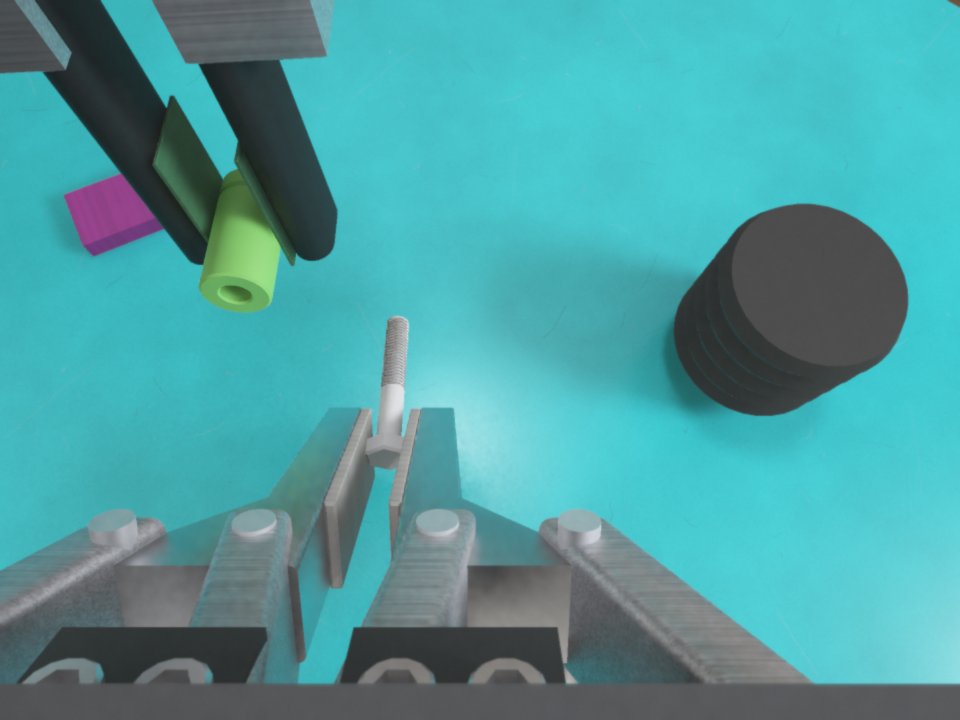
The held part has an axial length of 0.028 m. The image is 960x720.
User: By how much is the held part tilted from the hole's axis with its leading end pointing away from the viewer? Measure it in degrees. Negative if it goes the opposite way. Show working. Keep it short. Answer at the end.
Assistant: If it were straight, the held part would be seen about 59° from end-on
It's seen about 48° from end-on
Its back end leans 59 - 48 = 11° toward the viewer, so its leading end points away from the viewer
Answer: +11
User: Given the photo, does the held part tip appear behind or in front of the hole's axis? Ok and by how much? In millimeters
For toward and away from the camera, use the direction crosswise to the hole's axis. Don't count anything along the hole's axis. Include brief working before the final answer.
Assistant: Leading end at (397, 322), hole at (235, 295)
Gap along the axis ≈ 0.5 mm
Pushed straight in, it lands at (398, 320)
Its miss has a component of 2.9 px away from the viewer
Scale that way ≈ 3.04 px/mm
Offset = 2.9 / 3.04 = 1.0 mm
Answer: Behind, 1.0 mm
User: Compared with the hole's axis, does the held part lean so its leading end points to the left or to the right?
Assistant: Right
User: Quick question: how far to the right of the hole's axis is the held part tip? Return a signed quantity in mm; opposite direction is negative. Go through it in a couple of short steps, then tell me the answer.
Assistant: Leading end at (397, 322), hole at (235, 295)
Gap along the axis ≈ 0.5 mm
Pushed straight in, it lands at (398, 320)
Its miss has a component of 164.4 px to the right
Scale that way ≈ 5.94 px/mm
Offset = 164.4 / 5.94 = 27.7 mm
Answer: +27.7
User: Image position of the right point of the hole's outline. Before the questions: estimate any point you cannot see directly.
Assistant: (251, 297)
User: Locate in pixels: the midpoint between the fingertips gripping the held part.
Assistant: (392, 442)
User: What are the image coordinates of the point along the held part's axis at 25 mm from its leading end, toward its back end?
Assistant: (388, 442)
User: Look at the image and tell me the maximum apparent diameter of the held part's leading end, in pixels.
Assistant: 23 px
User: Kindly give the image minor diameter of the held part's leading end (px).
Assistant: 15 px
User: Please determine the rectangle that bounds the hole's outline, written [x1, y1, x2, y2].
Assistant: [219, 286, 251, 303]
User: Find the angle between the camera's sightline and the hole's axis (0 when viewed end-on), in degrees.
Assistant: 58°
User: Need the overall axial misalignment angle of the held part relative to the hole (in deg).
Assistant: 11°
